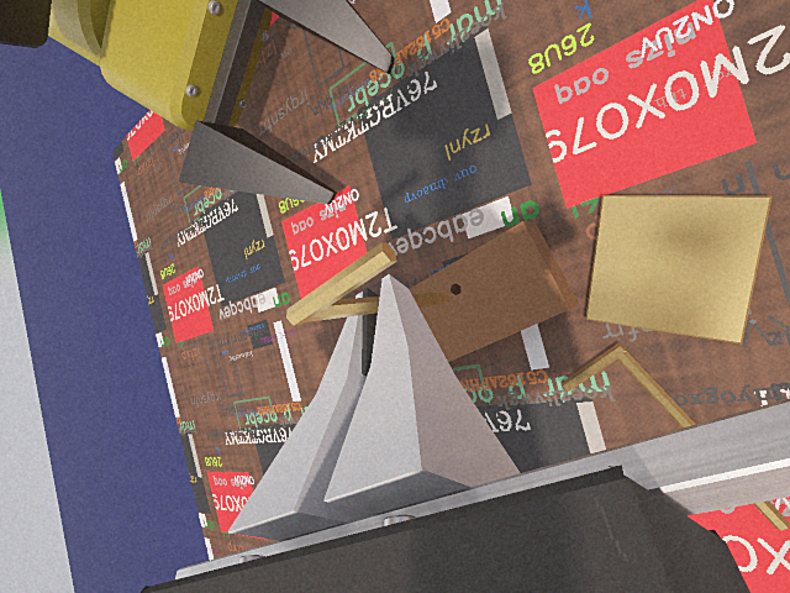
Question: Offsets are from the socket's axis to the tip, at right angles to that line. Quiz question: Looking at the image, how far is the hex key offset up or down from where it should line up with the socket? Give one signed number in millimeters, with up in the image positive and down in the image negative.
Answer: -2.2 mm

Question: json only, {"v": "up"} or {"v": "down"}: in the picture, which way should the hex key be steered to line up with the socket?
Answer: {"v": "up"}

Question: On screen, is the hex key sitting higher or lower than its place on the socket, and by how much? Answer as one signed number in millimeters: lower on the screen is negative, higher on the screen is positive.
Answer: -2.2 mm

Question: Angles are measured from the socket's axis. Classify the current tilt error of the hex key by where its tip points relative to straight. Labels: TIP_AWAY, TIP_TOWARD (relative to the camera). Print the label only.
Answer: TIP_AWAY

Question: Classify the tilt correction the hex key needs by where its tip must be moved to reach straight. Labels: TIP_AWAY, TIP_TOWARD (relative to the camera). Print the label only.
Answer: TIP_TOWARD

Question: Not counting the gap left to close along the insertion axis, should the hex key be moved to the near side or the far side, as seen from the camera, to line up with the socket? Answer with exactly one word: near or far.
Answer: far

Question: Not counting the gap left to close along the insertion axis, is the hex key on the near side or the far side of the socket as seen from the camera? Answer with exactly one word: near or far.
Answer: near

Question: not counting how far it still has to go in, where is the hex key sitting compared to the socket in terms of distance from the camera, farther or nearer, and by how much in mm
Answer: nearer, 7.3 mm

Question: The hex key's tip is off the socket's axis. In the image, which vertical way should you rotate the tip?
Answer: Up
